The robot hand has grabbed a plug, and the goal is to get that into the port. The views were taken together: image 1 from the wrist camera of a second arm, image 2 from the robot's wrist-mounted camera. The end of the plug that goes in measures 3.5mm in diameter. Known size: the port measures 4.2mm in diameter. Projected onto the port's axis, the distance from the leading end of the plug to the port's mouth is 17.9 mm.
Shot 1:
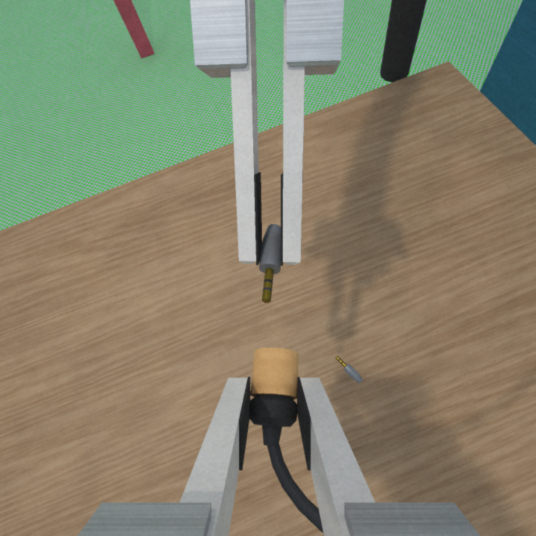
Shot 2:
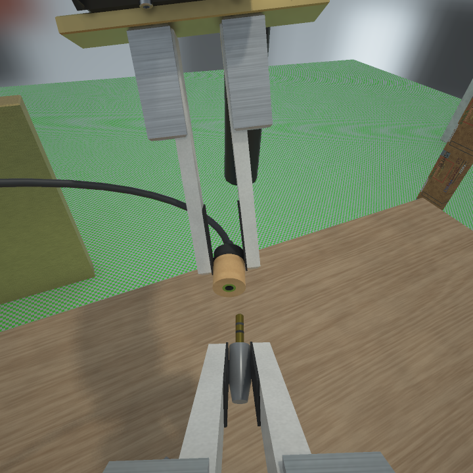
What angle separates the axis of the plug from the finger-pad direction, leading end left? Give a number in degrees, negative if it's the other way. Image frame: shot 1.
+2

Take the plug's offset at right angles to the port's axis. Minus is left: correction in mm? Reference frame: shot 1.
5.0 mm

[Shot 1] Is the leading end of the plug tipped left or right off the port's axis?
left

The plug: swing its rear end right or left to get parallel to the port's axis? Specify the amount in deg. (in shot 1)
2° left

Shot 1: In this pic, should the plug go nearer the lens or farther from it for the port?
Farther

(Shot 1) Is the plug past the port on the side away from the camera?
No
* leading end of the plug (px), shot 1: [266, 301]
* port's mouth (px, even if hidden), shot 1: [276, 353]
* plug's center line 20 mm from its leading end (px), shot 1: [271, 256]
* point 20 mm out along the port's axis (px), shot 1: [279, 302]
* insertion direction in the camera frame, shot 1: [-0.07, 0.89, -0.46]
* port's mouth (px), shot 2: [229, 288]
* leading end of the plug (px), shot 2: [239, 315]
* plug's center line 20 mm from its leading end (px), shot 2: [239, 361]
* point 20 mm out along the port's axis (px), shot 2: [229, 325]
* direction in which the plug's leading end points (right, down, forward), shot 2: [0.00, -0.73, 0.68]
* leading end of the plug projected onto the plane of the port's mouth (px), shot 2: [238, 281]
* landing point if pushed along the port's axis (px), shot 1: [262, 349]

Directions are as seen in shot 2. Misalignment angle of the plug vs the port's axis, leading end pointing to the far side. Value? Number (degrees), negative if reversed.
-1
